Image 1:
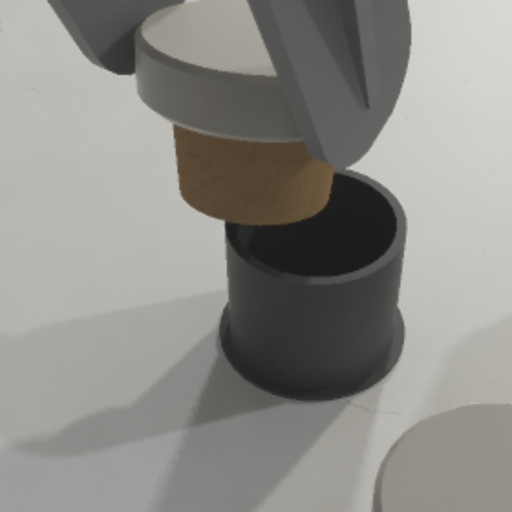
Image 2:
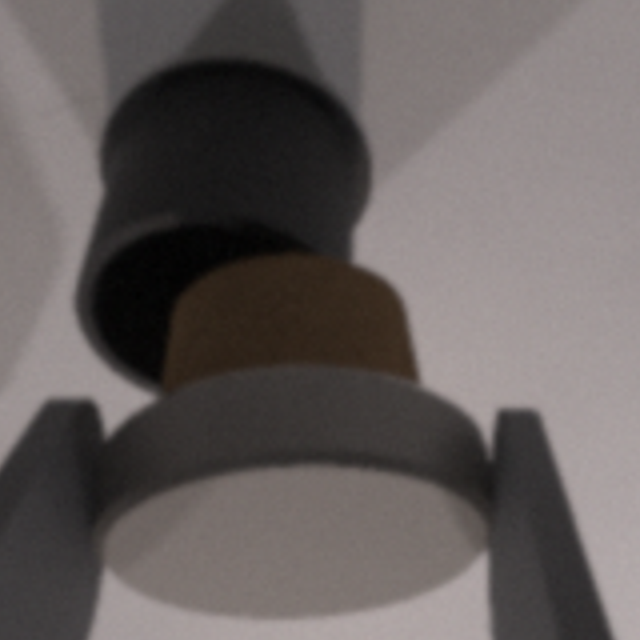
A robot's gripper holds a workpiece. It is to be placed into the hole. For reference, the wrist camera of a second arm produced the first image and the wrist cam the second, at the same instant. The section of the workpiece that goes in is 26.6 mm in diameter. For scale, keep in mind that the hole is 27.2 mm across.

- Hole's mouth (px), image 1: (315, 221)
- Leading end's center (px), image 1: (254, 190)
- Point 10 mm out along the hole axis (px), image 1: (317, 172)
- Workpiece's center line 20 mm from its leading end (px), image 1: (259, 68)
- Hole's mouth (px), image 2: (212, 317)
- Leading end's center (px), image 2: (290, 322)
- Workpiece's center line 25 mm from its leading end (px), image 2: (297, 551)
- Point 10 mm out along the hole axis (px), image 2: (201, 384)
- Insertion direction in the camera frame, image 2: [0.02, -0.63, 0.78]
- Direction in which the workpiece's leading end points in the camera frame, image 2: [-0.06, -0.79, 0.62]
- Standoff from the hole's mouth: 5.2 mm
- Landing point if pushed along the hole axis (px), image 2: (293, 288)
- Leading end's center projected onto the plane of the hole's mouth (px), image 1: (255, 215)
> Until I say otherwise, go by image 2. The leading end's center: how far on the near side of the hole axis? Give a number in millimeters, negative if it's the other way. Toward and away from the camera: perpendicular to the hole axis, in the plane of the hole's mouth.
5.9
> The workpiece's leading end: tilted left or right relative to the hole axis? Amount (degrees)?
Left, 6.5°
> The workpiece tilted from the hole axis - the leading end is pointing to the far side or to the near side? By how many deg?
Near side, 11.9°
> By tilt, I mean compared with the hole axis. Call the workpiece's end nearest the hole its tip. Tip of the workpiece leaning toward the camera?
Yes
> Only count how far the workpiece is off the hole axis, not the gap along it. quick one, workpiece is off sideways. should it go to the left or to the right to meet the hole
to the left
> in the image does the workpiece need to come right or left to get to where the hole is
left
